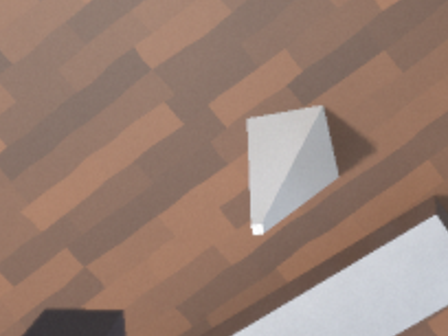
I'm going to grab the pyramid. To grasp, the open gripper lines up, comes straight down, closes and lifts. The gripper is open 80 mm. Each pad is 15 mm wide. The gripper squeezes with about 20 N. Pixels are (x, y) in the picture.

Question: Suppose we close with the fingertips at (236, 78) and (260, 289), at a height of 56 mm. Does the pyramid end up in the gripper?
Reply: Yes
